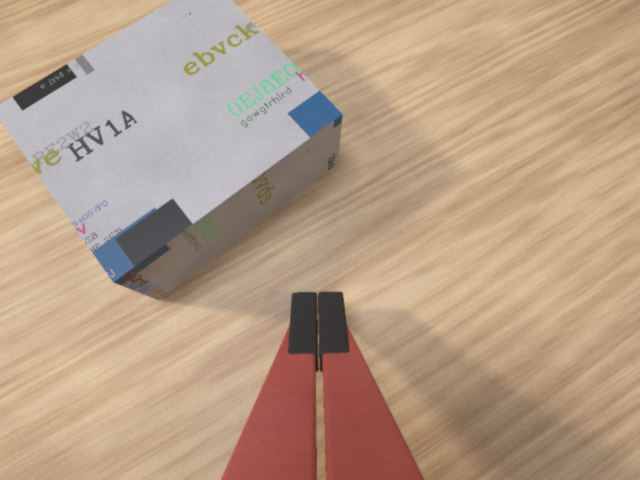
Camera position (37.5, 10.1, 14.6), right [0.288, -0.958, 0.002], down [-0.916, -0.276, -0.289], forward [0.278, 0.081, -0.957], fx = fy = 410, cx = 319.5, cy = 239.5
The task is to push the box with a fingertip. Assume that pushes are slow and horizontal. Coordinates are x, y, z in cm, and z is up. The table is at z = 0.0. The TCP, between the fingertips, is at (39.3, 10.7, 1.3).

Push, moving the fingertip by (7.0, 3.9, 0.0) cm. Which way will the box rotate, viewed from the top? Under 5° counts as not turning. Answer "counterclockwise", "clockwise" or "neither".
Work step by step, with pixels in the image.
The push goes from (317, 300) to (272, 93).
In the image, it goes mostly up.
The center of mass is at (183, 139). Projected to the push's height, it's at (187, 144).
The push's line passes right of the center of mass.
Pushing up, right of the center of mass, turns it counterclockwise.
Answer: counterclockwise

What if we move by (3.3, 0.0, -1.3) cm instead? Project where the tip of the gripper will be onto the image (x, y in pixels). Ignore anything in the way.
(343, 222)

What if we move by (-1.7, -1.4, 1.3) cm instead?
(346, 364)

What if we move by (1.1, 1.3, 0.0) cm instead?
(290, 256)
